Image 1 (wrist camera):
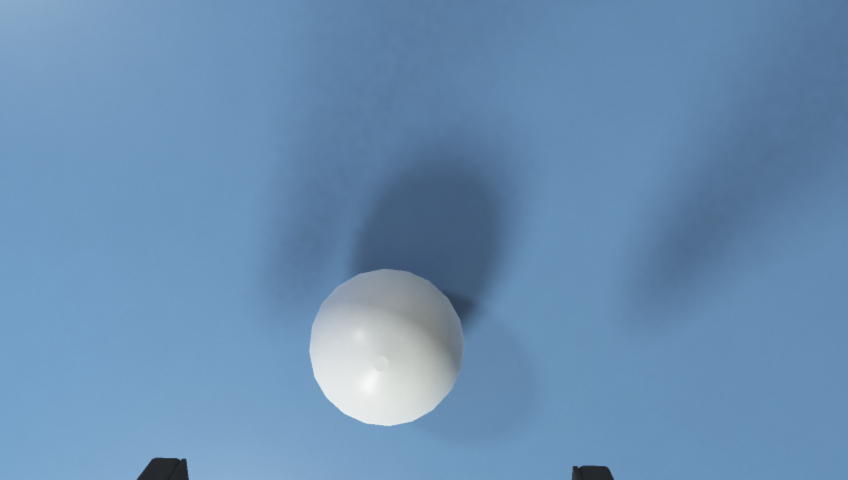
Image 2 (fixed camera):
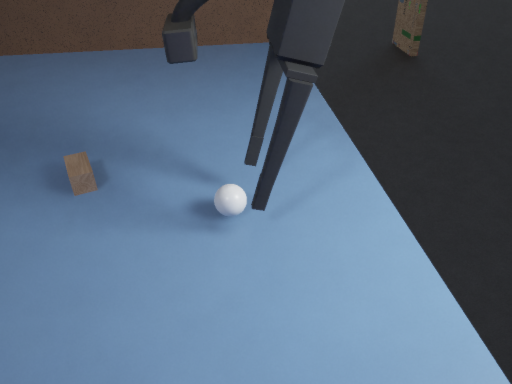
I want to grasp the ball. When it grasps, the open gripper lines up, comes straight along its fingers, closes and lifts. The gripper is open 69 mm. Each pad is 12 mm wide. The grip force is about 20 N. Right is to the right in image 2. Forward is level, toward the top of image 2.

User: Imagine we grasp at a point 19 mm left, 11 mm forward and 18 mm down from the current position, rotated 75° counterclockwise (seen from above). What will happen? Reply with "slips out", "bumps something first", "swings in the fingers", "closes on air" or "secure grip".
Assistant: slips out
